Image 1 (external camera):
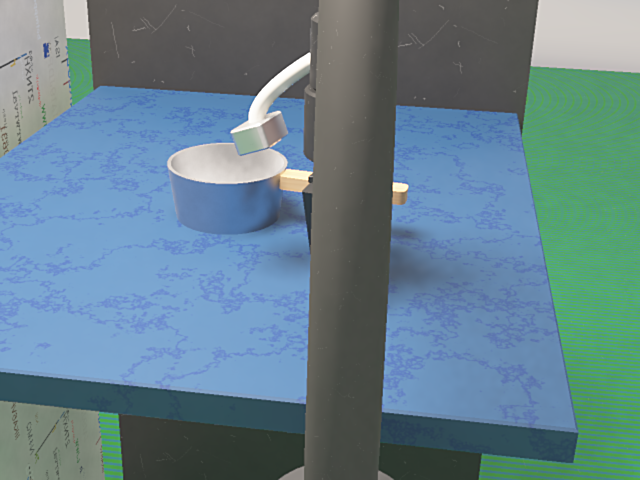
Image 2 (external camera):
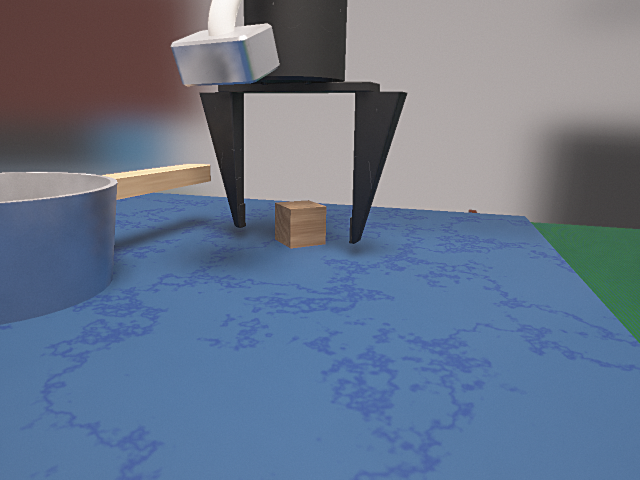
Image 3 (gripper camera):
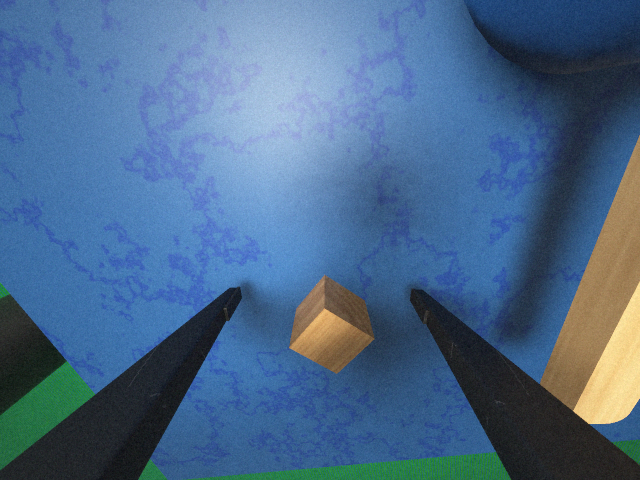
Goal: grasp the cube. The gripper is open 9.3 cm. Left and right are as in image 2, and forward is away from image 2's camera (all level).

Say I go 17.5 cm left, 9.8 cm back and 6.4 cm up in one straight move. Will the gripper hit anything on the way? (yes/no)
yes
